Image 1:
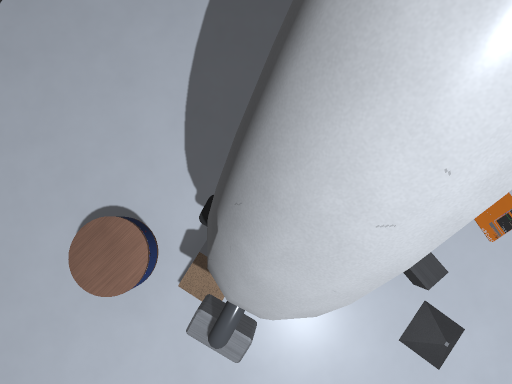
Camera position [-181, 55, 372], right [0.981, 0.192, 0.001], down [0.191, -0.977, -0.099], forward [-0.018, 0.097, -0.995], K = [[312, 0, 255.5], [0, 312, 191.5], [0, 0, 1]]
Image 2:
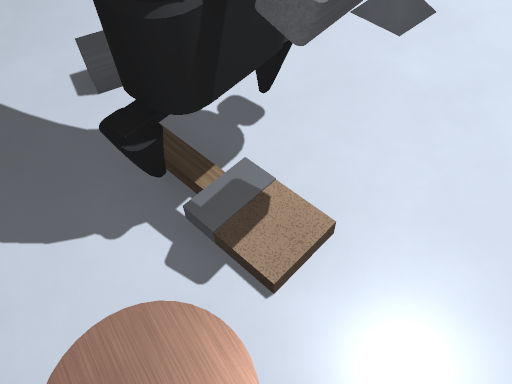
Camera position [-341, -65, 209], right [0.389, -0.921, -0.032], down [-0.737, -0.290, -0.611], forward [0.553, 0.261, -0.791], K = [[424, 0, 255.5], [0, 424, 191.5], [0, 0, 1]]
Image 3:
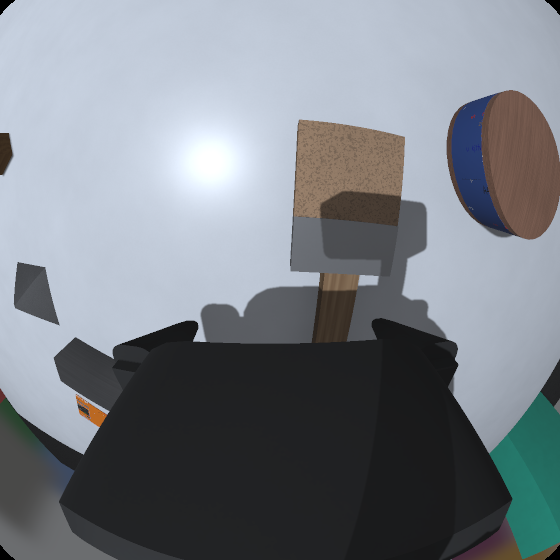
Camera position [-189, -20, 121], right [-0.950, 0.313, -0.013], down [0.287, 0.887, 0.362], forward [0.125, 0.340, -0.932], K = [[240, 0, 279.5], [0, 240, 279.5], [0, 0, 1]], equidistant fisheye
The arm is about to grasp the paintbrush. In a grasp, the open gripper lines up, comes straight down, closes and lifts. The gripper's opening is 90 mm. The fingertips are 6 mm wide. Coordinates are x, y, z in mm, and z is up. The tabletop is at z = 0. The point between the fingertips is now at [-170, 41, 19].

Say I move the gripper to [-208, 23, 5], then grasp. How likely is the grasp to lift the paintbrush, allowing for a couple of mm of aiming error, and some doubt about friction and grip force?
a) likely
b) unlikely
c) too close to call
a

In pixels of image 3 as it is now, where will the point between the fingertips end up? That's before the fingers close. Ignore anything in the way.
[344, 261]

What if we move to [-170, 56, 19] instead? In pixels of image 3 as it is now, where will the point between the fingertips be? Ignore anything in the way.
[293, 348]

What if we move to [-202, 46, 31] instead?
[355, 328]

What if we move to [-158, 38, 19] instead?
[261, 326]

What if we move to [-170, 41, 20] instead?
[284, 327]
